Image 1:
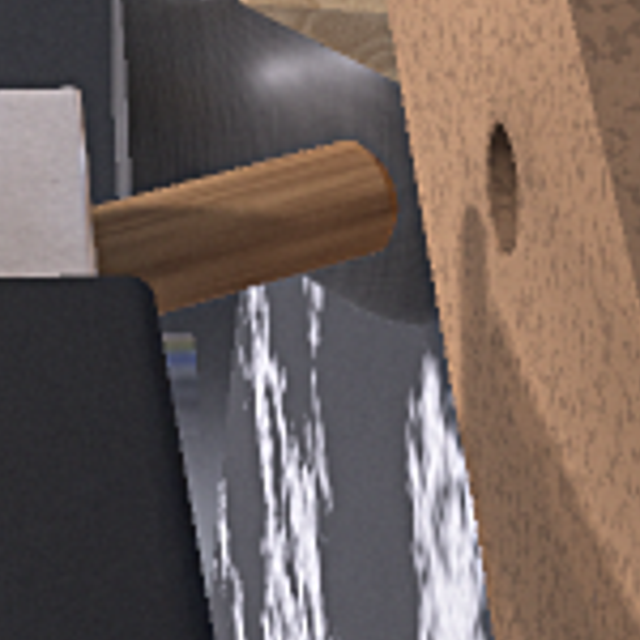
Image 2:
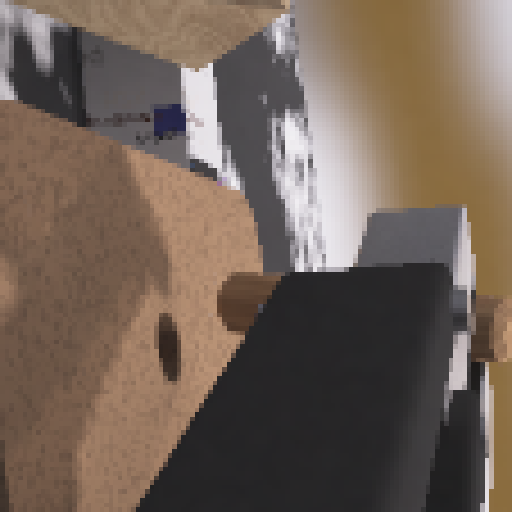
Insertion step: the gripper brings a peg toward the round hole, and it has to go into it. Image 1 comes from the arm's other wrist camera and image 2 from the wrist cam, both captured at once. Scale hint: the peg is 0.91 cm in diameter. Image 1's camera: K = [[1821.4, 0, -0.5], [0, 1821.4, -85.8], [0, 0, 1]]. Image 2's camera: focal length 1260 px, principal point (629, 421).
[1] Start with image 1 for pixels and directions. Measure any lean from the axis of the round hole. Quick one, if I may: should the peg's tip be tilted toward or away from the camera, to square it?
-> Toward

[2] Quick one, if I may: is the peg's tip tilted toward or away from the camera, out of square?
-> Away

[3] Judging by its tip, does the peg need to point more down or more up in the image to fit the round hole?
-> down

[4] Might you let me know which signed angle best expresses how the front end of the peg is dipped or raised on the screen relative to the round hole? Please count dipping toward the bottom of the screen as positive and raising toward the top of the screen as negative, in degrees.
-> -12°

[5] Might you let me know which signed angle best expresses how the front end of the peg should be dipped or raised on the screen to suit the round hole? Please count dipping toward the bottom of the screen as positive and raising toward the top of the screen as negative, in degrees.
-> +12°

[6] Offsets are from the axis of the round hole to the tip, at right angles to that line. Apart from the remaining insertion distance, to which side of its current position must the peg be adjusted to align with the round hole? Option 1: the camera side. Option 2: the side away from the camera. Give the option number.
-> 1
